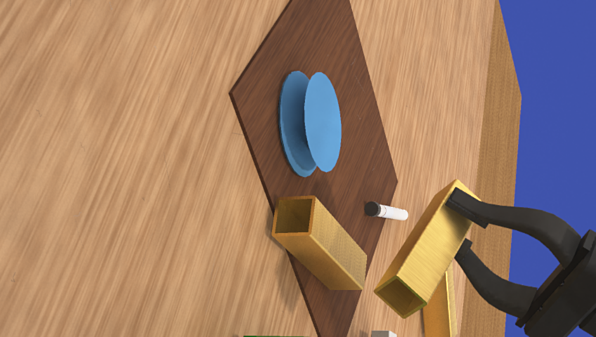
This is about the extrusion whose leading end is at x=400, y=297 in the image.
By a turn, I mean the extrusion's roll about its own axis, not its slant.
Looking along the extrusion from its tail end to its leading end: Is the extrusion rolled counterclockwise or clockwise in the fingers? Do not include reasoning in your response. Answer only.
counterclockwise
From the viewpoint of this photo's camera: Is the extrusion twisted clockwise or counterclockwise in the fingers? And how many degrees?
15° clockwise
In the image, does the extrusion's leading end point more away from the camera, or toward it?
toward
